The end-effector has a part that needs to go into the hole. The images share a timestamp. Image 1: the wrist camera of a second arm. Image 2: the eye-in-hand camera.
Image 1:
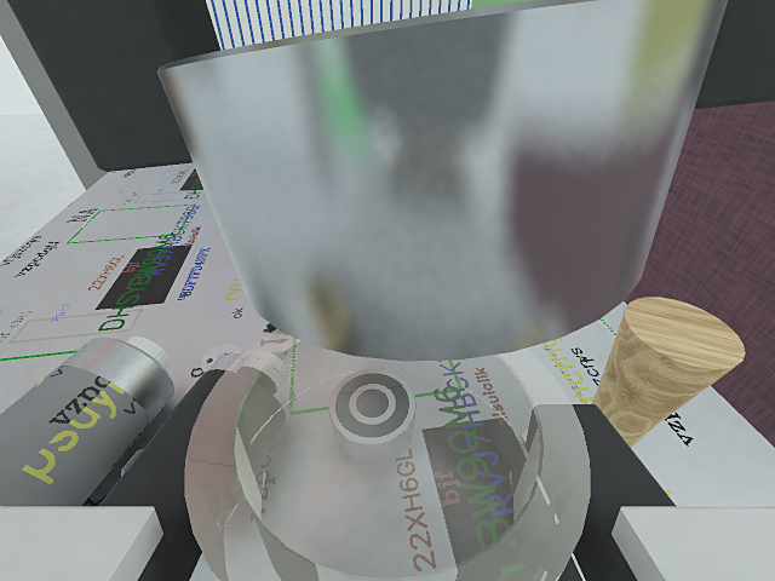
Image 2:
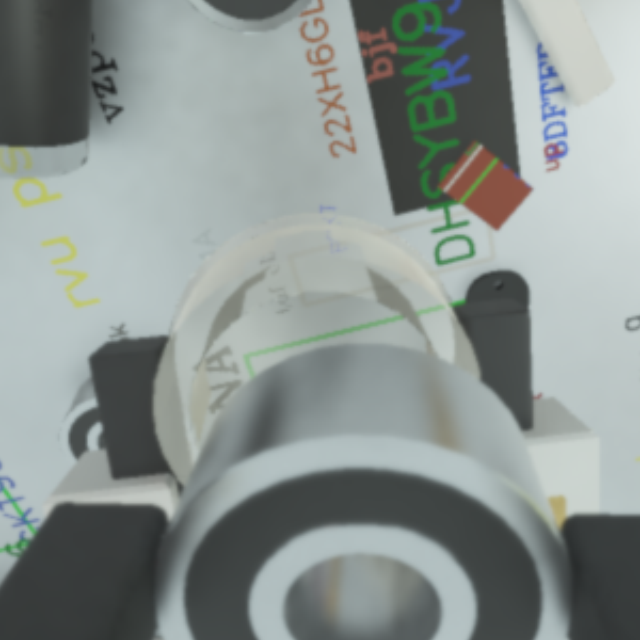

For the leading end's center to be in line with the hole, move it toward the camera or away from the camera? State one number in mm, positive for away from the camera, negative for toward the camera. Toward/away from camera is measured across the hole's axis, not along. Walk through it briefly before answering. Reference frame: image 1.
Image 1: leading end at [428, 232], hole at [387, 402]
Image 2: leading end at [364, 492], hole at [321, 413]
Let g be the gap along the axis, d the offset away from image 1's camera, and s the offset to the right in image 1
s ≈ 4.9 mm
In image 1 it looks 20.5 mm out along the axis: 0.65 g + 0.76 d - 0.05 s = 20.5
In image 2 it looks 11.2 mm out along the axis: 0.51 g - 0.86 d + 0.03 s = 11.2
Solving: g = 27.7 mm, d = 3.6 mm
Answer: -3.6
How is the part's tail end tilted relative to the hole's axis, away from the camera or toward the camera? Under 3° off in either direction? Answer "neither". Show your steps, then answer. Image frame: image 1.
If it were straight, the part would be seen about 67° from end-on
It's seen about 66° from end-on
Its tail end leans 67 - 66 = 1° toward the camera, so its leading end points away from the camera
Answer: neither
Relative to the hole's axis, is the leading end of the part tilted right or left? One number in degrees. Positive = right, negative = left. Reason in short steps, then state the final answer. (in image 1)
Leading end at [428, 232]
20 mm back along its center line: [417, 40]
If it were straight, that would be at [441, 38]
The difference has a component of 24.1 px left
At about 10.46 px/mm, that's 24.1 / 10.46 = 2.3 mm
Its tail end leans asin(2.3 / 20) = 7° that way, so its leading end points right
Answer: 7
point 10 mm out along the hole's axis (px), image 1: [387, 355]
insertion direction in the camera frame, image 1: [0.00, 0.84, 0.54]
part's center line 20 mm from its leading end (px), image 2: [362, 611]
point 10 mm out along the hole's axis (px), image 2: [324, 444]
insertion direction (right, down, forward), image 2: [-0.10, -0.38, 0.92]
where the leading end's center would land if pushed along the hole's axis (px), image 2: [348, 393]
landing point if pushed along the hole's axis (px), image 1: [418, 386]
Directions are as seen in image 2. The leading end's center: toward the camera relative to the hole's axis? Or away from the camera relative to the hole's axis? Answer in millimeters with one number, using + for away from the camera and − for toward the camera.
-3.4
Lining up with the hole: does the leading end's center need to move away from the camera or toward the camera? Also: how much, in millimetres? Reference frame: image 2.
away, 3.4 mm
